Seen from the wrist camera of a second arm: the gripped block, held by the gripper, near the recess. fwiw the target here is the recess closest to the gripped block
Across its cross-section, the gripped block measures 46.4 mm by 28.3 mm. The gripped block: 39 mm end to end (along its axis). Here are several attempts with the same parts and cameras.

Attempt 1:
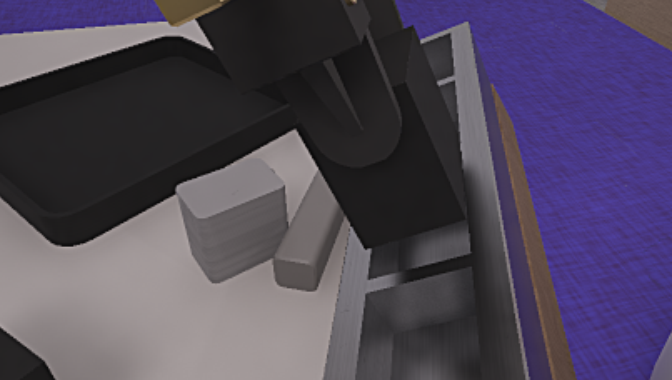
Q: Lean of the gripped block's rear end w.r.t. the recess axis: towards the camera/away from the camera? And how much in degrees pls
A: away, 5°
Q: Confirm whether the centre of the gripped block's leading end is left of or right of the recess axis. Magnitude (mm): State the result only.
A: right, 3 mm
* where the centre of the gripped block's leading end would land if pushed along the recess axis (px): (426, 206)

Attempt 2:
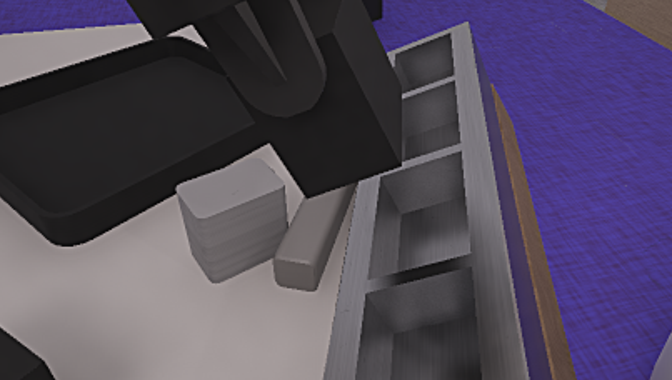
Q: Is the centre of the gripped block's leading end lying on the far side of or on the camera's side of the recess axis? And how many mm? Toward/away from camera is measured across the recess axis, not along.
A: far side, 14 mm
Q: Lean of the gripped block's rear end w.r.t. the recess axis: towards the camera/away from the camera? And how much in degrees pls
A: 0°
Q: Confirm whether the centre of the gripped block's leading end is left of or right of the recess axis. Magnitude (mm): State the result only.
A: left, 6 mm
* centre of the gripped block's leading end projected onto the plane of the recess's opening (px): (390, 195)

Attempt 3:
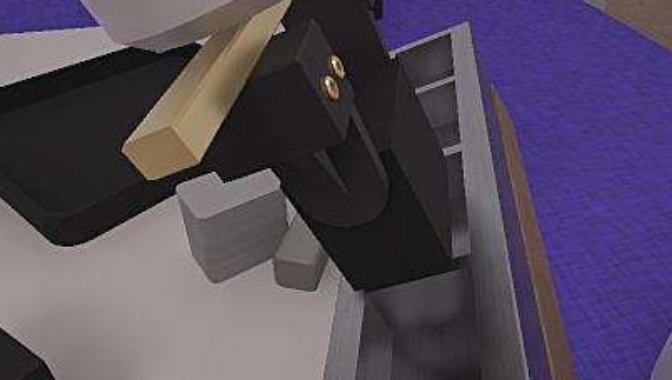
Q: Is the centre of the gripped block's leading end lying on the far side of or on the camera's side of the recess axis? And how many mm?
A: camera's side, 3 mm
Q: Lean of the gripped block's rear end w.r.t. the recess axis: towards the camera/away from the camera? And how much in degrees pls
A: towards, 1°
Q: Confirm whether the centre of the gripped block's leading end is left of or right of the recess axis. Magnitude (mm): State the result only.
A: left, 5 mm
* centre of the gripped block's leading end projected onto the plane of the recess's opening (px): (406, 223)

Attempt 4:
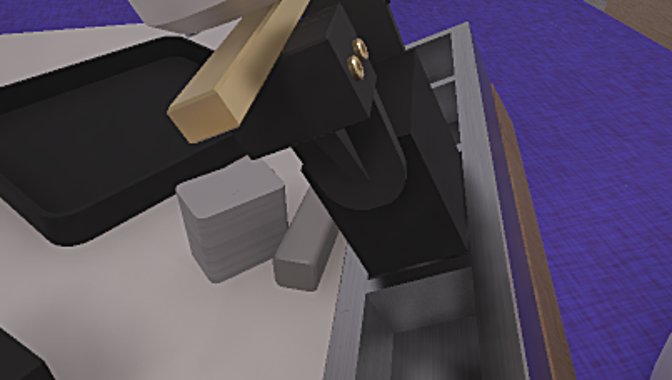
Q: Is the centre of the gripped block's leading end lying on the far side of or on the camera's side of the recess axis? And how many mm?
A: 0 mm
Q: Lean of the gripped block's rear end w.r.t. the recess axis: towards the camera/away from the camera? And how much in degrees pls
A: 0°
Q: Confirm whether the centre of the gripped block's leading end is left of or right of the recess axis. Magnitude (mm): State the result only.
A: 0 mm
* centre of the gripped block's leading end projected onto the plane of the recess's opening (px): (419, 209)

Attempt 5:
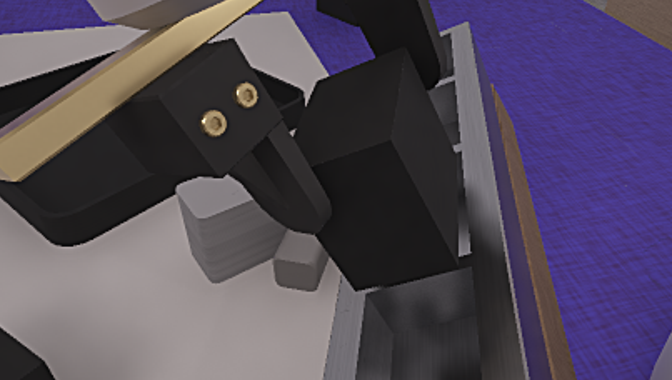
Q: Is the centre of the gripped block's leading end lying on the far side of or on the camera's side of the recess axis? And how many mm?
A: camera's side, 9 mm
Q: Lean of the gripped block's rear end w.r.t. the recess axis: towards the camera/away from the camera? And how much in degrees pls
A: 0°
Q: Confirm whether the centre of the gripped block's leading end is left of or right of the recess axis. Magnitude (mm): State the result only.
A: left, 3 mm
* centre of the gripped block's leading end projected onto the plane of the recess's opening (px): (418, 231)
